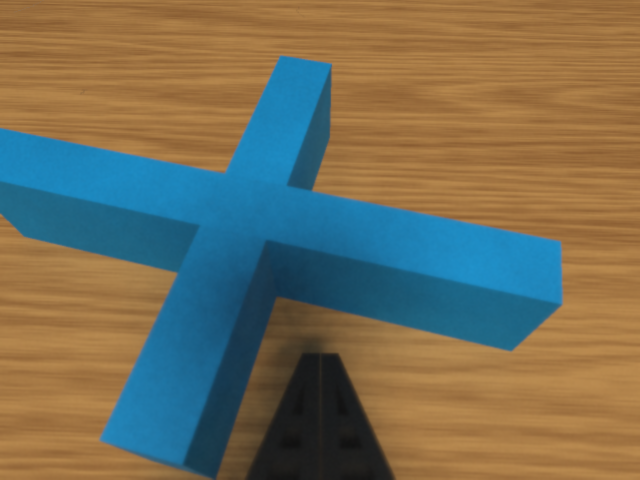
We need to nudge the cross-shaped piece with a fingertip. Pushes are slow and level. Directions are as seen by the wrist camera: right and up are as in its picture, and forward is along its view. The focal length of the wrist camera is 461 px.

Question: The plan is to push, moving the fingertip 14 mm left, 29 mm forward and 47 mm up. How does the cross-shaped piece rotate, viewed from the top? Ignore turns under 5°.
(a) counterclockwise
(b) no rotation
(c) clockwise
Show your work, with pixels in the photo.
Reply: The push goes from (320, 382) to (271, 188).
In the photo, it goes mostly up.
The center of mass is at (252, 238).
The push's line passes right of the center of mass.
Pushing up, right of the center of mass, turns it counterclockwise.
Answer: a

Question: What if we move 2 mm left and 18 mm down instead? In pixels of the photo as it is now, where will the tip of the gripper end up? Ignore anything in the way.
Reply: (311, 463)

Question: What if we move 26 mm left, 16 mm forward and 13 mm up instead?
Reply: (220, 315)
